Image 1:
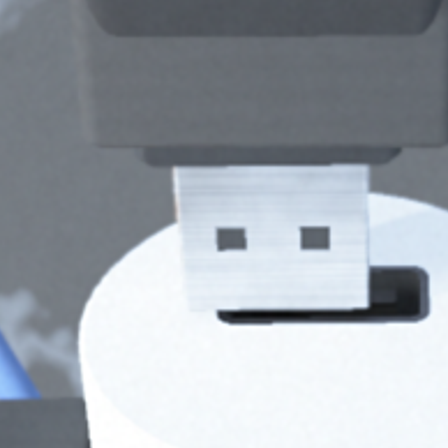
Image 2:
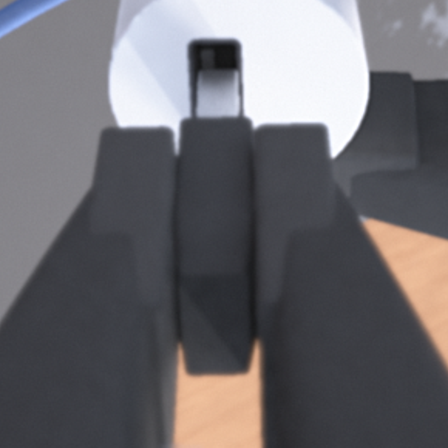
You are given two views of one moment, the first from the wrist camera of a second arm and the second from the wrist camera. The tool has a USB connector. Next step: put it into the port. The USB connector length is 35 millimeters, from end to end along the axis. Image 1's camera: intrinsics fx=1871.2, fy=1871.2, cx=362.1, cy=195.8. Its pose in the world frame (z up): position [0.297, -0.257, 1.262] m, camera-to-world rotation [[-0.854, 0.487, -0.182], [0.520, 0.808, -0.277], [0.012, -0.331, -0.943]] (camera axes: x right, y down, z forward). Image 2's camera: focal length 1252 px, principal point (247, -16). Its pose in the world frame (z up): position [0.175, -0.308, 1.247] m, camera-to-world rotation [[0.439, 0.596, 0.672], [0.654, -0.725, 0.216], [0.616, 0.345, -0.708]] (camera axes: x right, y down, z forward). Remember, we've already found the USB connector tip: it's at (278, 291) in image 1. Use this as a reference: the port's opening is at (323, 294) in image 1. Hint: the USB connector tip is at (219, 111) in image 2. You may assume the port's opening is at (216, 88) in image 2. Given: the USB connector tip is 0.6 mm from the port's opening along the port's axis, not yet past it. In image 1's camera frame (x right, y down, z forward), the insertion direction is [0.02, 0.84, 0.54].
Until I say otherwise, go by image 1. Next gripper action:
Shift the USB connector 3.0 mm to the right. Then push it straight in.
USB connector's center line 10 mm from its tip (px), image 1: (272, 161)
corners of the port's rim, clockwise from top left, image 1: (229, 272), (419, 270), (421, 317), (224, 319)
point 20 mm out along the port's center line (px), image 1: (314, 25)
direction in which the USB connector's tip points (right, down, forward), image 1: [0.02, 0.84, 0.54]
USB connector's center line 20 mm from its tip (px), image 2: (217, 220)
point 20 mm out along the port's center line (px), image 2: (213, 195)
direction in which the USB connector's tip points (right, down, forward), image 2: [-0.01, -0.48, 0.87]
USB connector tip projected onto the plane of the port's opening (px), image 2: (219, 108)
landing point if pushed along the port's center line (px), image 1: (278, 298)
